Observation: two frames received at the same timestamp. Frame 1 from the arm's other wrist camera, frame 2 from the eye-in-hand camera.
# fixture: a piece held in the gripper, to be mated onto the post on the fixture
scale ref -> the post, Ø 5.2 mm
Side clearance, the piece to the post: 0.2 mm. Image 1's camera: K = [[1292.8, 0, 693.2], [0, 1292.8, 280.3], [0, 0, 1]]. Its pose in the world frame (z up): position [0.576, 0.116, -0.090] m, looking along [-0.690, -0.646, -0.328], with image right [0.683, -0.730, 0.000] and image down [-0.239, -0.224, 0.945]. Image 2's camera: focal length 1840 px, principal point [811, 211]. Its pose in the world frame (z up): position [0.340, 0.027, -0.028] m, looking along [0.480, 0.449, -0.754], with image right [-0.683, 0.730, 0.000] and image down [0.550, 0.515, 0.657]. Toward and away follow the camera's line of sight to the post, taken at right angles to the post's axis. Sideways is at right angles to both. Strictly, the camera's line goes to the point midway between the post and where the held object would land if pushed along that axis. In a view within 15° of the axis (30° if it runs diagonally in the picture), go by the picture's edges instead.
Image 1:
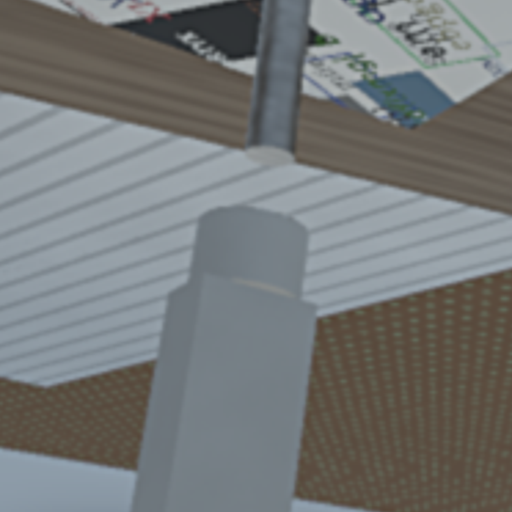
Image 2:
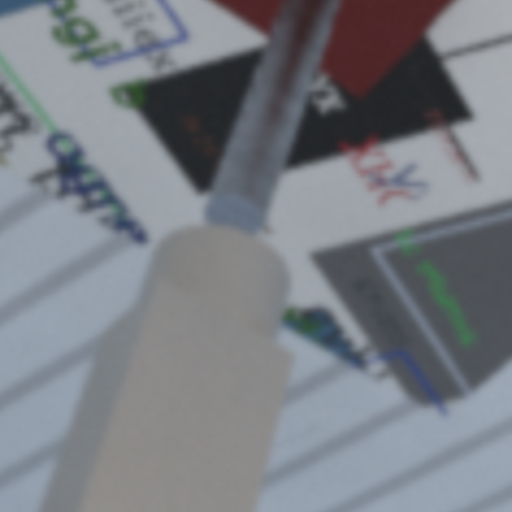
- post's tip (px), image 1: [269, 156]
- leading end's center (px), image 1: [254, 226]
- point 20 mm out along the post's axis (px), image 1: [248, 333]
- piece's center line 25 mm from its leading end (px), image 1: [219, 456]
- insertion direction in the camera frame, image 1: [0.00, -0.94, 0.33]
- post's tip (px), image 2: [234, 217]
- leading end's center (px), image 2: [222, 271]
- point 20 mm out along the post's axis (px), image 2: [174, 384]
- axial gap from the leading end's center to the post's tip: 7.8 mm
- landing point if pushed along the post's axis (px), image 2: [243, 210]
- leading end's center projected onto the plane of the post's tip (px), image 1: [262, 159]
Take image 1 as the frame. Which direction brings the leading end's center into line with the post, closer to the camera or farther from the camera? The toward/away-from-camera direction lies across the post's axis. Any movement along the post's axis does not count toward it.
closer
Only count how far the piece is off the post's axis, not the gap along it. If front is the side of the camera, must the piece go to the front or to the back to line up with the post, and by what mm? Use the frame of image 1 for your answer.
To the front, 1.1 mm.
